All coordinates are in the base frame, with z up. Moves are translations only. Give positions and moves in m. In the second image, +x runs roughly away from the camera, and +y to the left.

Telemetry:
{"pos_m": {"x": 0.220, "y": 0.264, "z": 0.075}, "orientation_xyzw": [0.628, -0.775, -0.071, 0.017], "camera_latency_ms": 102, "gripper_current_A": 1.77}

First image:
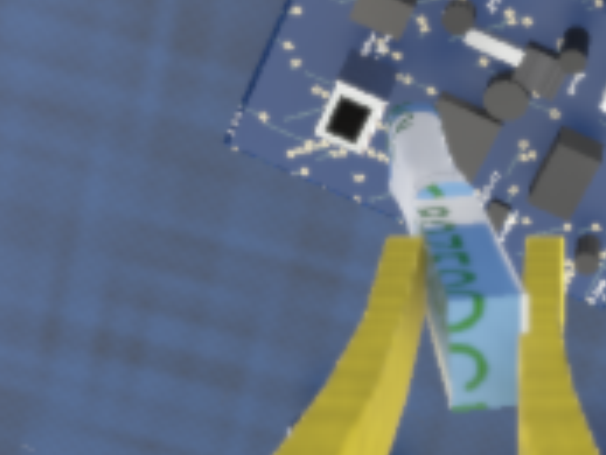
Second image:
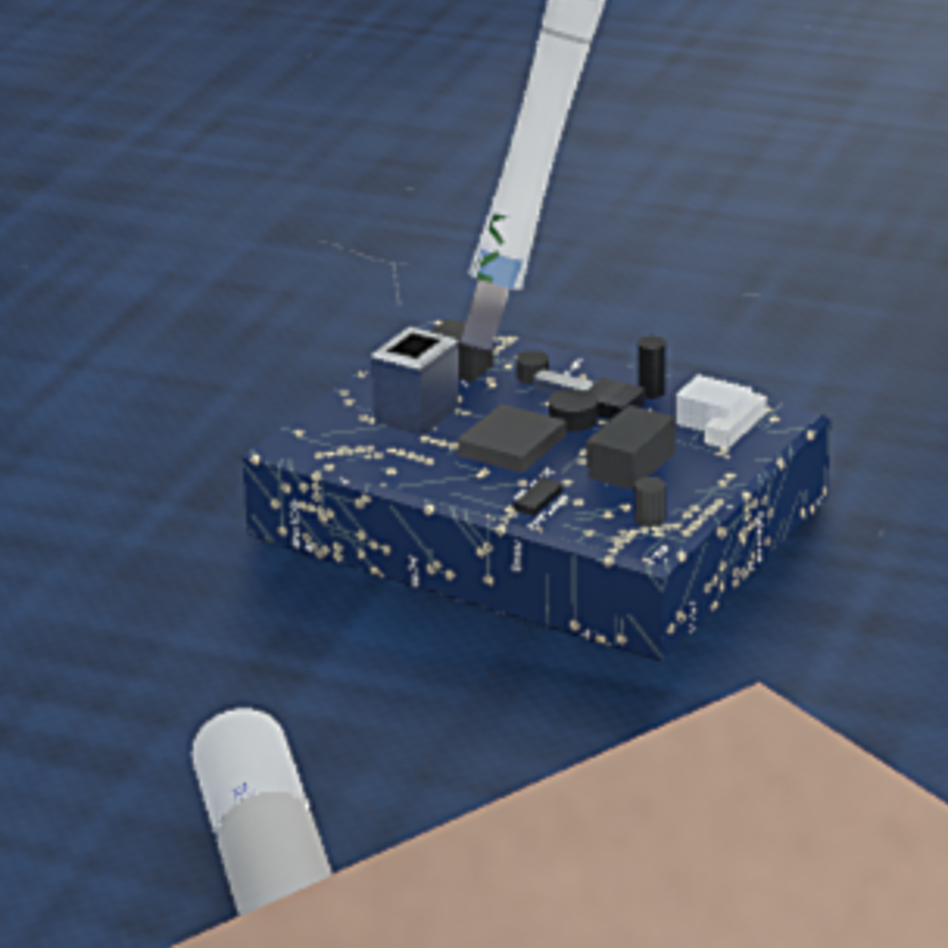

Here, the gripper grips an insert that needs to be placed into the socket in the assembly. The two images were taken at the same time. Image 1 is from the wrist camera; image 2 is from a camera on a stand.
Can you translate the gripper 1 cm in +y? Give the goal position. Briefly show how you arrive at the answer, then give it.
Now at {"x": 0.220, "y": 0.264, "z": 0.075}
Move by {"x": 0.000, "y": 0.010, "z": 0.000}
x: 0.220 + 0.000 = 0.220
y: 0.264 + 0.010 = 0.274
z: 0.075 + 0.000 = 0.075
Answer: {"x": 0.220, "y": 0.274, "z": 0.075}

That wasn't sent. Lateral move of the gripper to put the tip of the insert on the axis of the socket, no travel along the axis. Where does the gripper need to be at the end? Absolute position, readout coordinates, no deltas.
{"x": 0.223, "y": 0.272, "z": 0.075}
